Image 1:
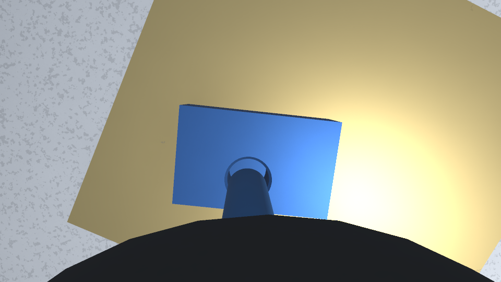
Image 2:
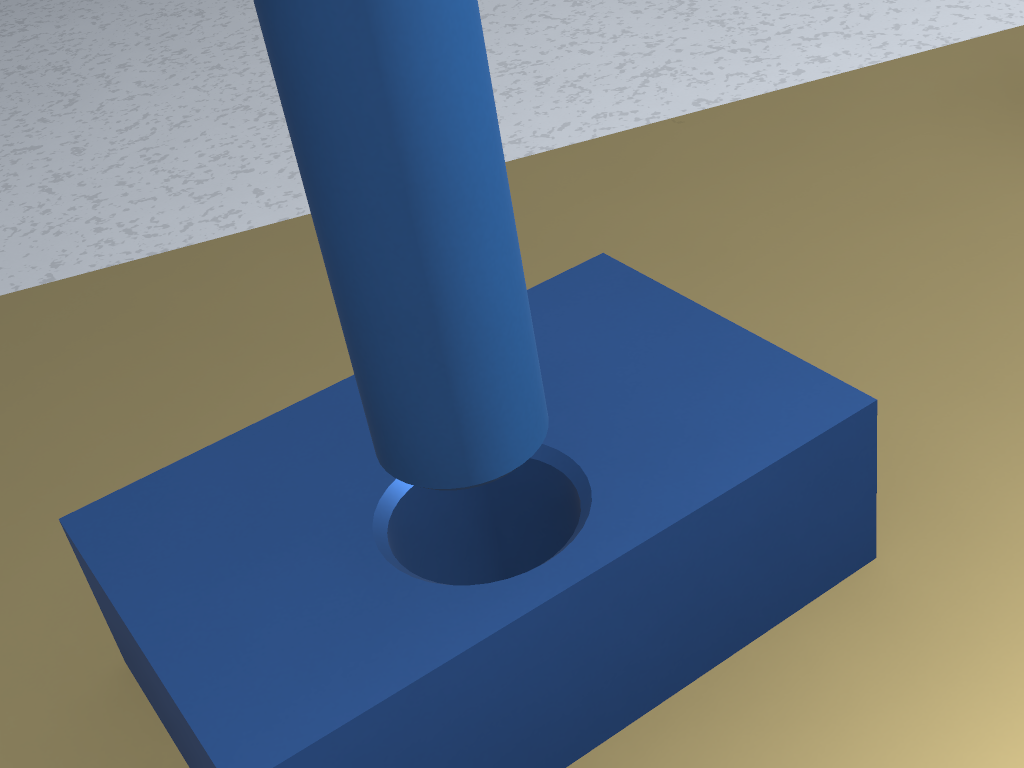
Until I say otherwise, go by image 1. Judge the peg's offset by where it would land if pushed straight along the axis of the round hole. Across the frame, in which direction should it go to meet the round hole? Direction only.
right
